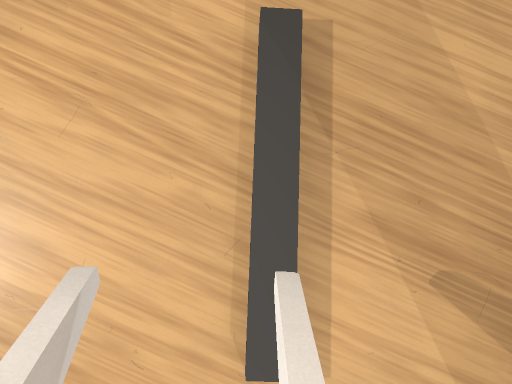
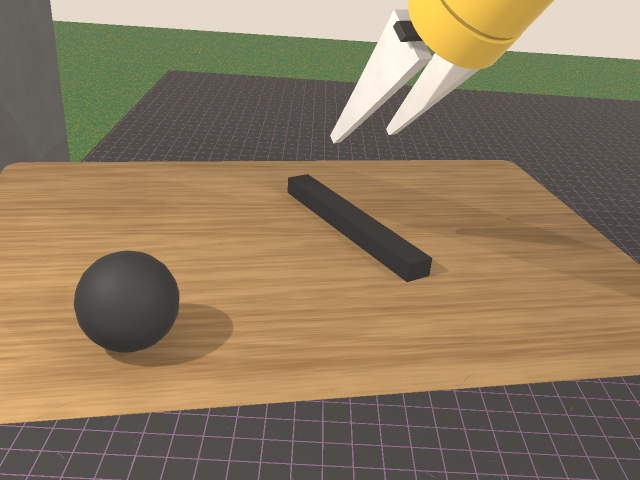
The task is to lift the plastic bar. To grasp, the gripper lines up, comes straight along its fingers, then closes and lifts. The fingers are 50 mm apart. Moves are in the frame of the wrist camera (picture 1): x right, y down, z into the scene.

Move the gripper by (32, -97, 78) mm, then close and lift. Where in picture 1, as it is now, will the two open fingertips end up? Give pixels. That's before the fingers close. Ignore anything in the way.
(230, 38) and (333, 42)

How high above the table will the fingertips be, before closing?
55 mm

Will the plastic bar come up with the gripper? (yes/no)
no

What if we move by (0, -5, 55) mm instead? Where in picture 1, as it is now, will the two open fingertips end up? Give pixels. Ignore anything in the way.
(149, 236) and (268, 239)

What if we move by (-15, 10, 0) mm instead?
(44, 309) and (221, 313)

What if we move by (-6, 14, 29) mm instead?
(114, 296) and (255, 299)

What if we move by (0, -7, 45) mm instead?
(143, 232) and (269, 236)
